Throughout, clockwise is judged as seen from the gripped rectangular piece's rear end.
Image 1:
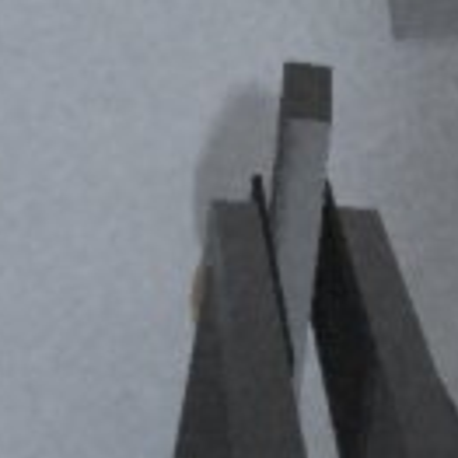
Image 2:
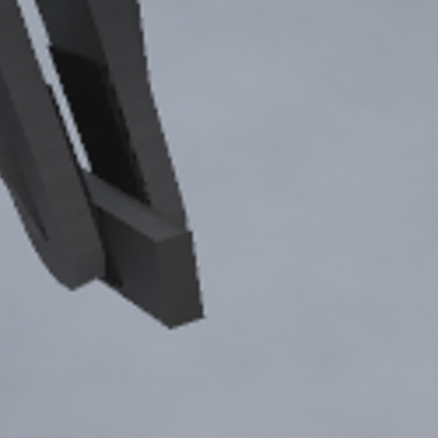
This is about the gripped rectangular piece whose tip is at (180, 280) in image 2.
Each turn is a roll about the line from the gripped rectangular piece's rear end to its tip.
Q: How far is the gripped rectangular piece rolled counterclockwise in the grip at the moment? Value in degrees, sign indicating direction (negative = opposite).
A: 9
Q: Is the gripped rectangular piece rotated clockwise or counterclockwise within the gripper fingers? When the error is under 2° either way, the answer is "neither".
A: counterclockwise
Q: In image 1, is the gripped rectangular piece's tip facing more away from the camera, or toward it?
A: toward
